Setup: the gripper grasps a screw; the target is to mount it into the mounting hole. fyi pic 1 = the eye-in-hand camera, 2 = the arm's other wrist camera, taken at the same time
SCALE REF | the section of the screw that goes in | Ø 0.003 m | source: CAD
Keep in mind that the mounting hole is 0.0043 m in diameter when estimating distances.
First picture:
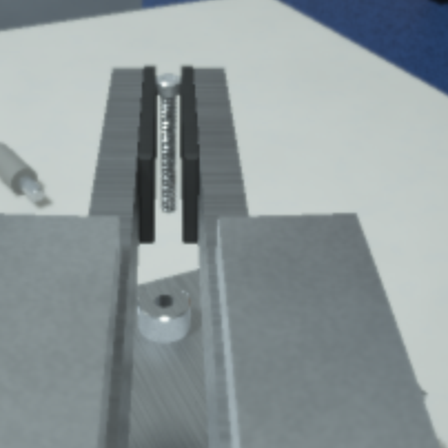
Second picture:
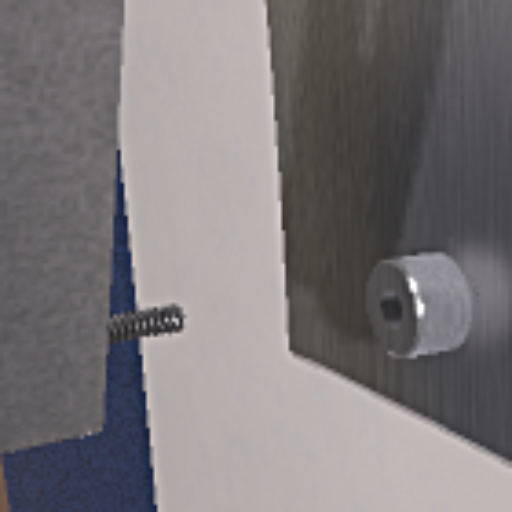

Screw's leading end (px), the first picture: (168, 209)
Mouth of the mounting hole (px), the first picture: (164, 301)
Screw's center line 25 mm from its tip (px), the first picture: (168, 90)
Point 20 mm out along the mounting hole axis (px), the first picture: (163, 225)
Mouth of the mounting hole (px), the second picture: (391, 309)
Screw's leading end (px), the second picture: (179, 317)
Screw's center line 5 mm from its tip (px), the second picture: (133, 325)
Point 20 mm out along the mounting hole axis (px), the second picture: (230, 335)
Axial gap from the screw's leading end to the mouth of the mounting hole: 26 mm
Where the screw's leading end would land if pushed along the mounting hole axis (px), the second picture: (391, 283)
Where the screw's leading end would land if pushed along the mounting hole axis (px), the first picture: (169, 309)
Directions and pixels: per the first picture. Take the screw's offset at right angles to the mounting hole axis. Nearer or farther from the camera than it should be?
nearer
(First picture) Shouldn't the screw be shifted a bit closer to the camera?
No
